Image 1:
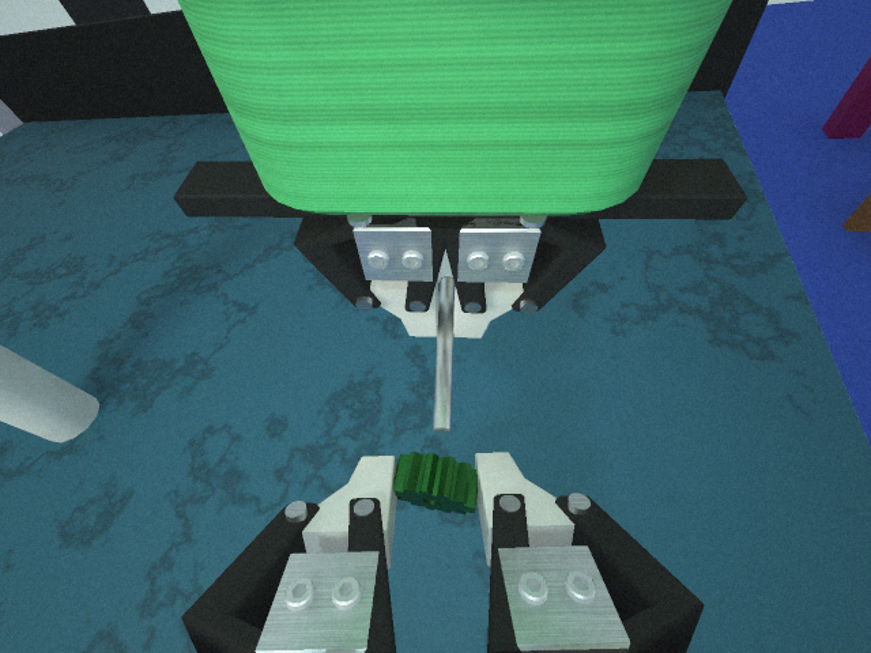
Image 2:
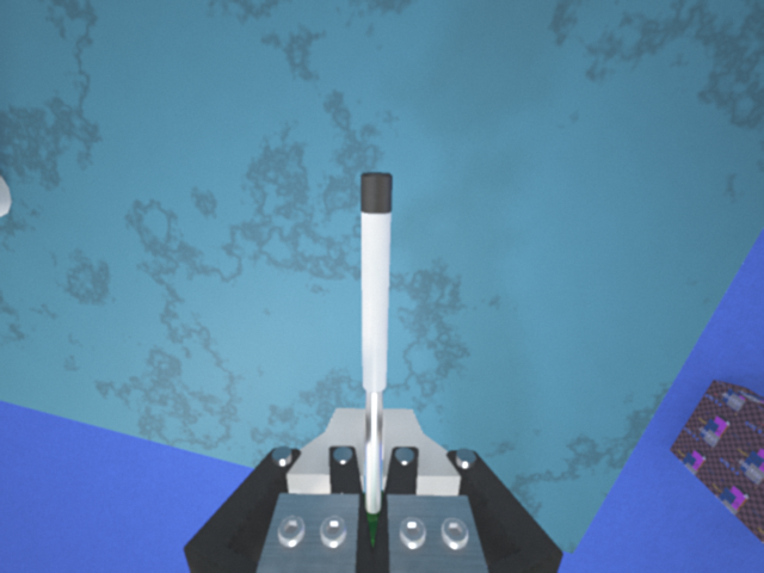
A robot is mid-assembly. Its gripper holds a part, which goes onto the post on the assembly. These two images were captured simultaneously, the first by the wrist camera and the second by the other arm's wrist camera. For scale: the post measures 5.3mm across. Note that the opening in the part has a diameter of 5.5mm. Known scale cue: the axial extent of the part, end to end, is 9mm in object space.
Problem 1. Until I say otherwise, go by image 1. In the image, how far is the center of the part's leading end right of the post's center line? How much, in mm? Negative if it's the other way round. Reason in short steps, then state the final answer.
Leading end at (438, 466), post at (442, 432)
Gap along the axis ≈ 8.7 mm
Pushed straight on, it lands at (439, 434)
Its miss has a component of 2.1 px left
Scale that way ≈ 3.53 px/mm
Offset = 2.1 / 3.53 = 0.6 mm
=> -0.6
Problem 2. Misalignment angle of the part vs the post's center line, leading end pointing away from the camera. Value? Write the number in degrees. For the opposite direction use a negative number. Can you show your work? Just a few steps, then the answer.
If it were straight, the part would be seen about 79° from end-on
It's seen about 75° from end-on
Its rear end leans 79 - 75 = 4° closer to the camera, so its leading end points farther from the camera
=> 4
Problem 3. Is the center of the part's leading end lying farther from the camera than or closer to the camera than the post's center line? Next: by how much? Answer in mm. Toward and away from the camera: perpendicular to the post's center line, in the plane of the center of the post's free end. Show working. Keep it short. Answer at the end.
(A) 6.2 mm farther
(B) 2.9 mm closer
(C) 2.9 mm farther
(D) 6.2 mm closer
Image 1: leading end at (438, 466), post at (442, 432)
Image 2: leading end at (371, 514), post at (373, 506)
Let g be the gap along the axis, d the offset away from image 1's camera, and s the offset to the right in image 1
s ≈ -0.6 mm
In image 1 it looks 9.2 mm out along the axis: 0.96 g + 0.27 d = 9.2
In image 2 it looks 2.4 mm out along the axis: 0.55 g - 0.84 d - 0.02 s = 2.4
Solving: g = 8.8 mm, d = 2.9 mm
=> C
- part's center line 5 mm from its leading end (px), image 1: (435, 485)
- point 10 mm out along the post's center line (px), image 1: (440, 469)
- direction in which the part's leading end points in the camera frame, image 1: [0.20, -0.81, 0.55]
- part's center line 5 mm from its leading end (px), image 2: (369, 523)
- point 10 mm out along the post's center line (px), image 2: (373, 524)
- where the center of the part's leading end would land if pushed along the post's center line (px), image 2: (371, 498)
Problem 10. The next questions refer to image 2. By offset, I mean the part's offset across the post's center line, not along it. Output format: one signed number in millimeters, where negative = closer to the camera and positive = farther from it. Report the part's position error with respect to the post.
2.9
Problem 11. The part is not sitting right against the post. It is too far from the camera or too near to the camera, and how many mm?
Too far from the camera, by 2.9 mm.
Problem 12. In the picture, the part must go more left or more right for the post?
More right
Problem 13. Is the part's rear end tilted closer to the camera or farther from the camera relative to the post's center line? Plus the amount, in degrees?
4° closer
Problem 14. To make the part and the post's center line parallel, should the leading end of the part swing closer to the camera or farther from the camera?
closer
